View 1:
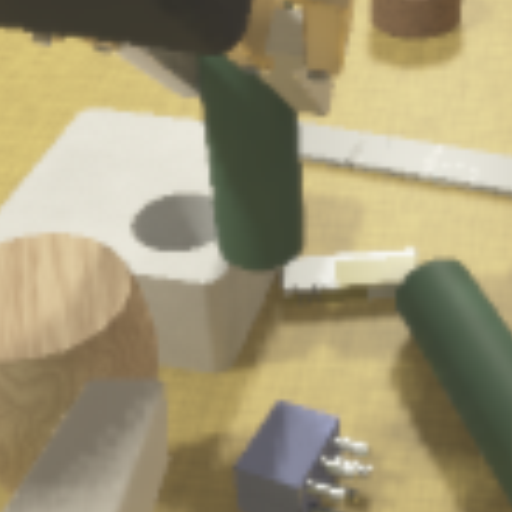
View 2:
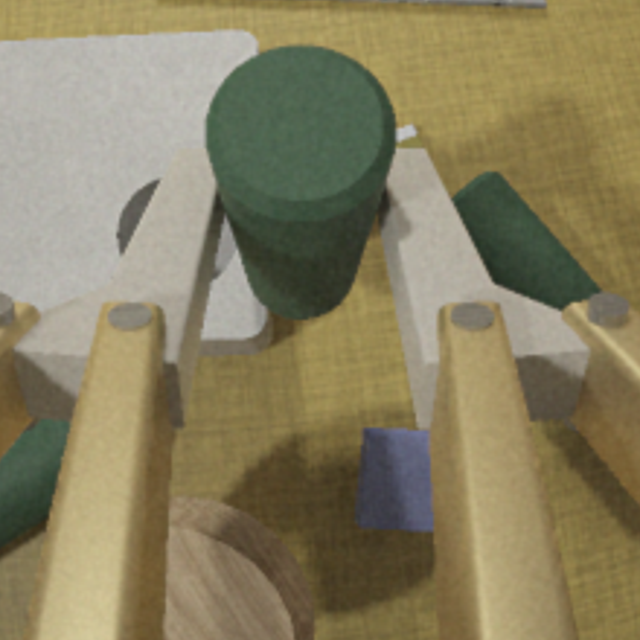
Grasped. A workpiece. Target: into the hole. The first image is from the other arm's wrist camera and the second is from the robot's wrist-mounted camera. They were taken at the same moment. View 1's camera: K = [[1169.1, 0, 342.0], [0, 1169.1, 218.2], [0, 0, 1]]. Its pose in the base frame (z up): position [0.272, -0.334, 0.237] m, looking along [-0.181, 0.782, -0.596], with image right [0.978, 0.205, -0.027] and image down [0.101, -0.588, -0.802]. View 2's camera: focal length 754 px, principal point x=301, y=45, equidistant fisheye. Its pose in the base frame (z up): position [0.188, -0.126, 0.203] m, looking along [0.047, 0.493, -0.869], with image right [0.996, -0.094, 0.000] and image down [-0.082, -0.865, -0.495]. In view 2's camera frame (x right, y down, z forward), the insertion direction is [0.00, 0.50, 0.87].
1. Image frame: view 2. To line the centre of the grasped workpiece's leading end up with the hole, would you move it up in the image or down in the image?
up
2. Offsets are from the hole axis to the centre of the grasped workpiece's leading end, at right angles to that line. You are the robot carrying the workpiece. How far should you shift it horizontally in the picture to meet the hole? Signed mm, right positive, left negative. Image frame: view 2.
-28.8 mm
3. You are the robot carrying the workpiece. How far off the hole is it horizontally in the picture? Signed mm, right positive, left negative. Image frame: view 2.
+28.8 mm
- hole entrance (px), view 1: x=180, y=221
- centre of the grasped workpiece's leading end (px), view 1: x=262, y=248
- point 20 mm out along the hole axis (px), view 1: x=172, y=164
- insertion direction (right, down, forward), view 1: [0.03, 0.80, 0.60]
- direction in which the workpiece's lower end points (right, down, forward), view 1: [0.03, 0.80, 0.60]
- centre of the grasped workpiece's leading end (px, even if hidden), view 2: x=301, y=267
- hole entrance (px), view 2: x=177, y=232
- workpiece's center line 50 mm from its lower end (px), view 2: x=301, y=199
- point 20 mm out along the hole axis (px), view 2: x=162, y=207
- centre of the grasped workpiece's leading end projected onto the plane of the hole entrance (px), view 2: x=301, y=270
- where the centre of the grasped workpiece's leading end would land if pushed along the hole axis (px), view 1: x=262, y=255
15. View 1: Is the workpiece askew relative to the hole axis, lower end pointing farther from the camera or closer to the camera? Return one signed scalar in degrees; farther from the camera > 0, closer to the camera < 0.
0
